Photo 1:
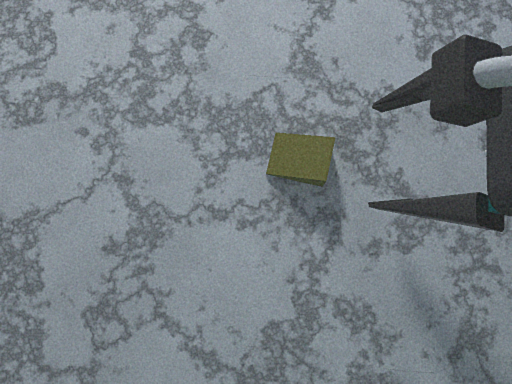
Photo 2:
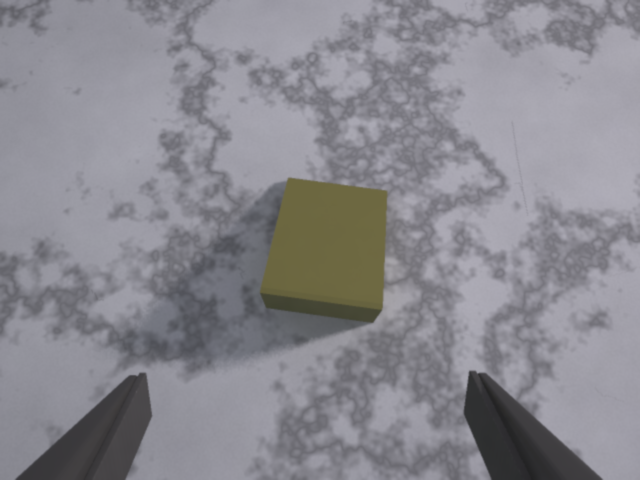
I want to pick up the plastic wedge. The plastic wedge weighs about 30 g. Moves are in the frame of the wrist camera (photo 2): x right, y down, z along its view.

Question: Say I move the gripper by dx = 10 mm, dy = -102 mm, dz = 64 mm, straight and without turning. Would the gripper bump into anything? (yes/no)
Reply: no
